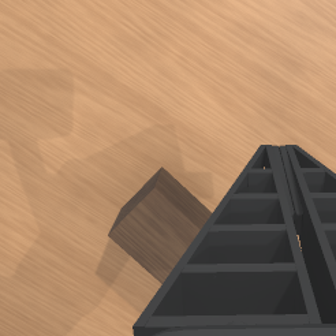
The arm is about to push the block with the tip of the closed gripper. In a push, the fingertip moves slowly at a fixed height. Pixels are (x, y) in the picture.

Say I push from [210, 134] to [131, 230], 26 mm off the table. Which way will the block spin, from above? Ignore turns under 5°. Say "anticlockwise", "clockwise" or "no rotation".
anticlockwise
